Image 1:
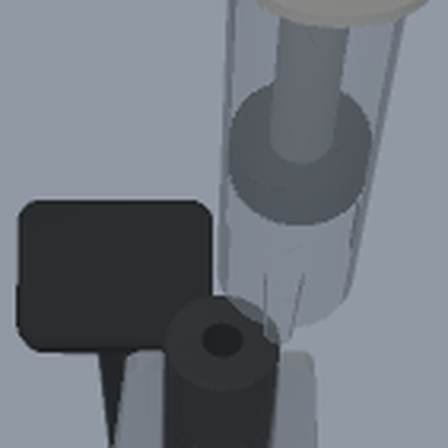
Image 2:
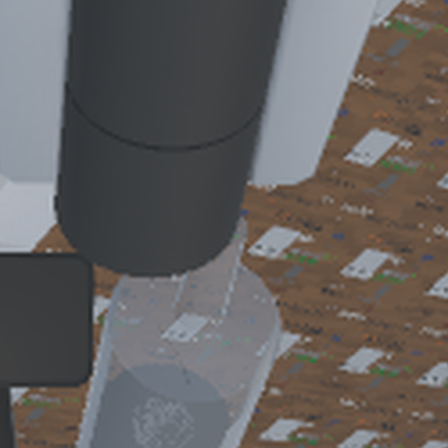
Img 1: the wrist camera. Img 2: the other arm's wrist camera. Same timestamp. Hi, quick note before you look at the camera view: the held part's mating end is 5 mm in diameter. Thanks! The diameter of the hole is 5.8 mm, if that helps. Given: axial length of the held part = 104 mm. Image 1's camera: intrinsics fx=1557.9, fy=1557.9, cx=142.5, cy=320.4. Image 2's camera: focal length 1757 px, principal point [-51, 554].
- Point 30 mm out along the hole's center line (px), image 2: [116, 407]

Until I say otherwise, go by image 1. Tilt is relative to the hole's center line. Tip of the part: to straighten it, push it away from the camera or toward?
Toward

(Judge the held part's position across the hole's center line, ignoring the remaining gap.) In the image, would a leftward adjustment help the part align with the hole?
Yes

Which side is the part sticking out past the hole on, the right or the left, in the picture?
right
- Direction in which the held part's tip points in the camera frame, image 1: [0.02, 0.46, 0.89]
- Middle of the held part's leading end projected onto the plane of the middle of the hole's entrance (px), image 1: [276, 345]
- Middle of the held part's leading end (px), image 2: [225, 226]
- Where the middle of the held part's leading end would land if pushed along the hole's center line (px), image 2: [230, 202]
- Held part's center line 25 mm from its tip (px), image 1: [289, 237]
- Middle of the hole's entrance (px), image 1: [222, 340]
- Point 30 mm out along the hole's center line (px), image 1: [232, 197]
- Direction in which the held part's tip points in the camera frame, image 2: [0.03, -0.37, -0.93]
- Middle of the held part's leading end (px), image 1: [277, 331]
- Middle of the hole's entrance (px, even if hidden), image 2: [146, 209]

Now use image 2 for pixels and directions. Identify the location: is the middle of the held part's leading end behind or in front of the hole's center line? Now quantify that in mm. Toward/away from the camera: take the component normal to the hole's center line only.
Behind, 2.3 mm

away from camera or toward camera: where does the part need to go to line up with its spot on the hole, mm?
toward camera, 2.3 mm
